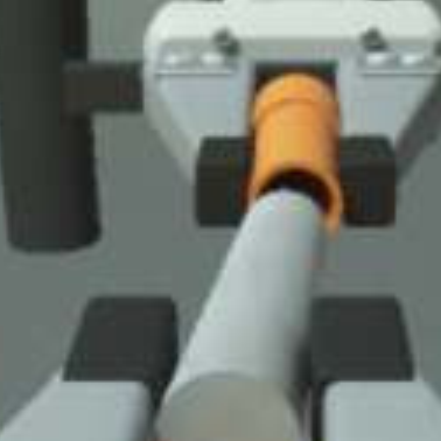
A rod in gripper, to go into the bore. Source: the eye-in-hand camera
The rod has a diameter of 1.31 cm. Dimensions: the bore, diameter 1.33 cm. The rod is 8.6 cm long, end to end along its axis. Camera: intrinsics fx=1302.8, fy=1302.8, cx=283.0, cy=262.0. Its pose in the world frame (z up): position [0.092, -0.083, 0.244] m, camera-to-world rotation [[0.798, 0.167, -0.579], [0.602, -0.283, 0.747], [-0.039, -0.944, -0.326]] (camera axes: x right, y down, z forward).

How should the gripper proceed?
Swing the rod's back end 3 degrees right and 7 degrees to the far side, pivoting on its tip. Move the rod 1.5 mm right and 2.5 mm to the far side. Then push it straight in.

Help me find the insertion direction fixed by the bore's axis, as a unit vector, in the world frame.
[-0.59, 0.81, 0.02]

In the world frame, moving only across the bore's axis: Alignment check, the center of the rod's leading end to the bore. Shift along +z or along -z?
-z

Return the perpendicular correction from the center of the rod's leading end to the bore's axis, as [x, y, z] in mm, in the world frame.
[1.0, 0.8, -2.6]

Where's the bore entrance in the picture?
[295, 205]

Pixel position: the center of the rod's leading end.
[285, 233]

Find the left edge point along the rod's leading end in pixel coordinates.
[242, 232]

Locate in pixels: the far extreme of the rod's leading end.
[284, 275]

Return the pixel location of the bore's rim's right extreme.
[334, 206]

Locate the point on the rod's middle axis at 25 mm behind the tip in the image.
[274, 273]

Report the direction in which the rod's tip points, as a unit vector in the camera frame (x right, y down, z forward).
[0.06, -0.23, 0.97]

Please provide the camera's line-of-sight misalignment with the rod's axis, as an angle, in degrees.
13 degrees

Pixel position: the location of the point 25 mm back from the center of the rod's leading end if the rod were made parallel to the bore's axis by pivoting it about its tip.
[283, 294]

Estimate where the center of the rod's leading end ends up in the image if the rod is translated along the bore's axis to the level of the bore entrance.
[286, 191]

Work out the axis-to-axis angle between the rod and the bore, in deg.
7 degrees
